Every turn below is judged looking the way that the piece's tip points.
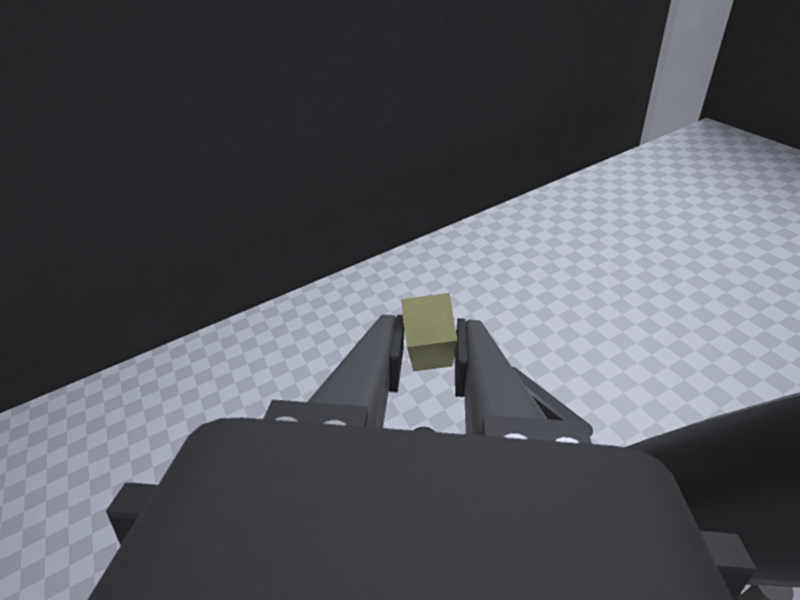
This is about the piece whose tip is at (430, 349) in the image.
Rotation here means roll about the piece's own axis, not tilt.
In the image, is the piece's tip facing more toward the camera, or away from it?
away

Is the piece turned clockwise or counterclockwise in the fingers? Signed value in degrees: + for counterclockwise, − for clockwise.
11.2
